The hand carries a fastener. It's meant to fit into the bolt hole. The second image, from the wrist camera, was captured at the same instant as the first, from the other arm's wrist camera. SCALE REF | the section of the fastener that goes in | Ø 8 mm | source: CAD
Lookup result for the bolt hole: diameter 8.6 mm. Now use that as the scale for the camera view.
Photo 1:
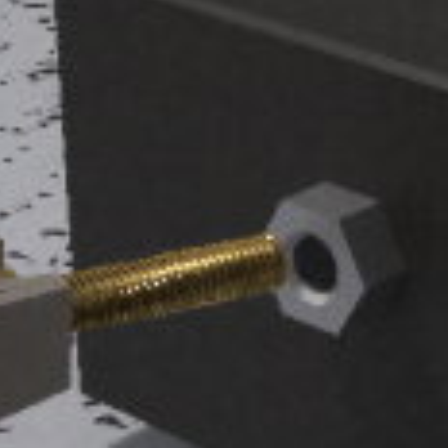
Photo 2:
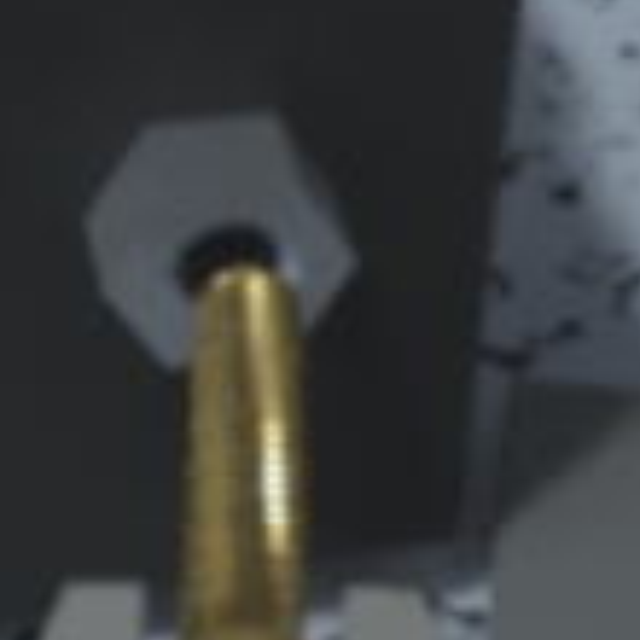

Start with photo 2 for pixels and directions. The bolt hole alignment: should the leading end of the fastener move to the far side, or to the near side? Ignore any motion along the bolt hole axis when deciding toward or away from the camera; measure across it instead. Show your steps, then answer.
Photo 2: leading end at (251, 306), bolt hole at (231, 276)
Photo 1: leading end at (272, 261), bolt hole at (310, 268)
Let g be the gap along the axis, d the offset away from photo 2's camera, and s the offset to the right in photo 2
s ≈ 0.8 mm
In photo 2 it looks 2.6 mm out along the axis: 0.68 g + 0.74 d = 2.6
In photo 1 it looks -3.0 mm across the axis (down is positive): 0.94 d + 0.35 s = -3.0
Solving: g = 7.6 mm, d = -3.5 mm
So: Far side
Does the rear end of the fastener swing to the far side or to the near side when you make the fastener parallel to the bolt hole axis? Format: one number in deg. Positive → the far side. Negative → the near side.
+7
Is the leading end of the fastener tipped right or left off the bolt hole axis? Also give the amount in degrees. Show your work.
Leading end at (251, 306)
30 mm back along its center line: (244, 588)
If it were straight, that would be at (343, 603)
The difference has a component of 89.2 px left
At about 15.22 px/mm, that's 89.2 / 15.22 = 5.9 mm
Its rear end leans asin(5.9 / 30) = 11° that way, so its leading end points right
So: Right, 11°
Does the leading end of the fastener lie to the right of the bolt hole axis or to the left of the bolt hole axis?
Right
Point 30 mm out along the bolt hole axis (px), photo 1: (157, 338)
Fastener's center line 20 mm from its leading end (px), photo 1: (147, 287)
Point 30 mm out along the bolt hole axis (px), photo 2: (316, 555)
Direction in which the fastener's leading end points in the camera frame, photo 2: [-0.03, -0.61, 0.79]
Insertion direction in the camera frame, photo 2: [-0.24, -0.65, 0.72]
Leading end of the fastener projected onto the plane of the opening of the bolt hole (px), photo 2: (231, 242)
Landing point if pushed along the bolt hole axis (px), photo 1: (309, 244)
